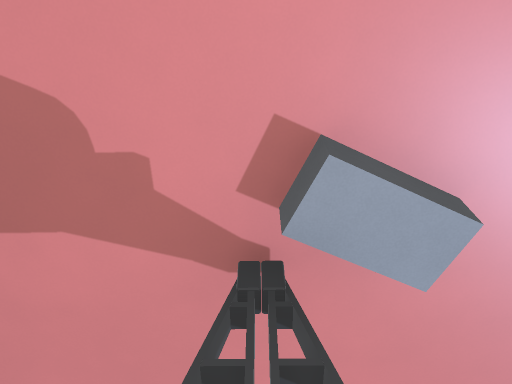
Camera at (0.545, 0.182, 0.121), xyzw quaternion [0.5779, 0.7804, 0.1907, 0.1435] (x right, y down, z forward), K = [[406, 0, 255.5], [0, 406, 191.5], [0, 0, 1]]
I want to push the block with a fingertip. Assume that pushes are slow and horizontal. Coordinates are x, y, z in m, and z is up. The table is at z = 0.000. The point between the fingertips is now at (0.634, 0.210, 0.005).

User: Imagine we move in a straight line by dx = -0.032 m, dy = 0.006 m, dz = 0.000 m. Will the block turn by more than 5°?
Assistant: Yes
